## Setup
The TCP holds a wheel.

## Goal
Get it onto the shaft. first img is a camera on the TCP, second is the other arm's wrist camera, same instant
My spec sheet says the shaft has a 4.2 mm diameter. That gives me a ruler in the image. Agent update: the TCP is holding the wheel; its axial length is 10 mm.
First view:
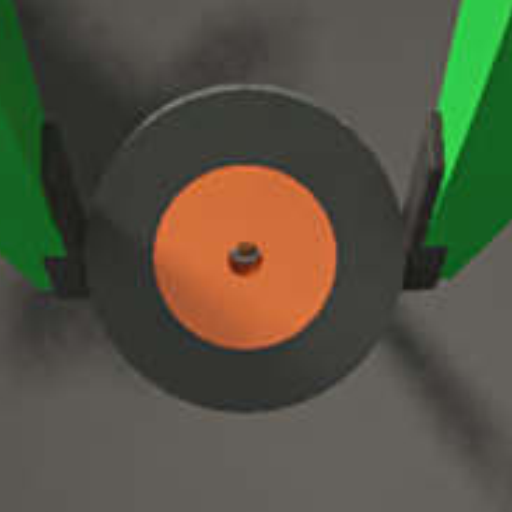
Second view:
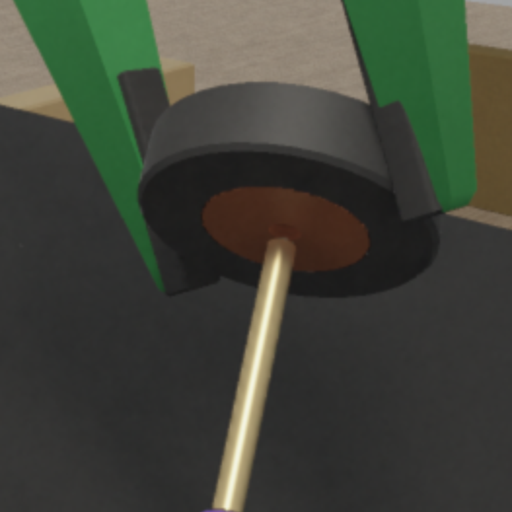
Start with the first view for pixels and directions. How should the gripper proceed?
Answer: It's lined up and straight, so slide it straight on.
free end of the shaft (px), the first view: [244, 243]
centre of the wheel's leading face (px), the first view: [244, 245]
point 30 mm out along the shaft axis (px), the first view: [245, 290]
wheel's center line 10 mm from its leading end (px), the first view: [245, 259]
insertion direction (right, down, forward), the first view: [-0.01, -0.40, 0.92]
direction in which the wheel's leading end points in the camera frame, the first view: [-0.01, -0.40, 0.92]
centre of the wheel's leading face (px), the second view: [285, 231]
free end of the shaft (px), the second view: [282, 241]
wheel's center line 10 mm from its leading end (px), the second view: [297, 172]
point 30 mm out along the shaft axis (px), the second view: [318, 68]
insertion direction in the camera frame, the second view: [-0.20, 0.93, -0.32]
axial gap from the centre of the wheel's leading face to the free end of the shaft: 1.6 mm
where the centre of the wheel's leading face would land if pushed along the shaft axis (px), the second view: [283, 241]
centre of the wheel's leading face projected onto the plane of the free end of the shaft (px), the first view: [244, 243]
